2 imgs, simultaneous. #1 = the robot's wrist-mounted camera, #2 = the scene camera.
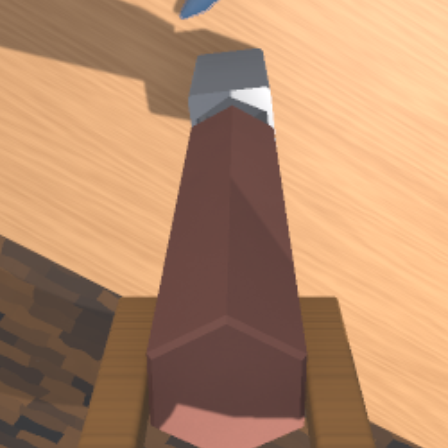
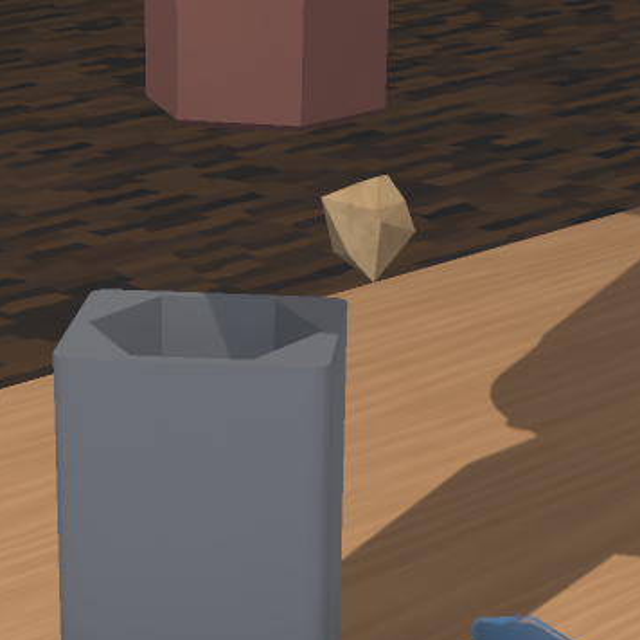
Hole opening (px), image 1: (234, 134)
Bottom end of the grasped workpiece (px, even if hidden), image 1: (232, 148)
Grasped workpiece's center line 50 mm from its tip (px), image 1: (231, 208)
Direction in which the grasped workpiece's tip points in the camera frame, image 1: [0.01, -0.30, 0.96]
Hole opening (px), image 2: (204, 326)
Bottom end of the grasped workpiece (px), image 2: (263, 108)
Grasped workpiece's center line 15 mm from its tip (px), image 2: (265, 14)
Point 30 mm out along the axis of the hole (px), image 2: (204, 150)
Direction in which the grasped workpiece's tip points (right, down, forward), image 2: [0.00, 0.91, 0.41]
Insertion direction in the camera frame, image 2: [0.01, 0.91, 0.41]
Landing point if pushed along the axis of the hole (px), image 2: (261, 329)
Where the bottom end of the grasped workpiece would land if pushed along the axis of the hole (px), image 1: (232, 116)

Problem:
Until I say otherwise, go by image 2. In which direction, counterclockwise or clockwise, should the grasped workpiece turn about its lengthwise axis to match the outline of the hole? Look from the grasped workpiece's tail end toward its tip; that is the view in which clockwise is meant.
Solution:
Counterclockwise

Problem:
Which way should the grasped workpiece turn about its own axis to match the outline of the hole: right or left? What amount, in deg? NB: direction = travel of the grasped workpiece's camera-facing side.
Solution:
Right, 7 degrees

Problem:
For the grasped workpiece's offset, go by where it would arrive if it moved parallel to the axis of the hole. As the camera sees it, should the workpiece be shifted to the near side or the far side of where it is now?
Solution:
the far side

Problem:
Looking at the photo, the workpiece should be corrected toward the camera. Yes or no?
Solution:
No
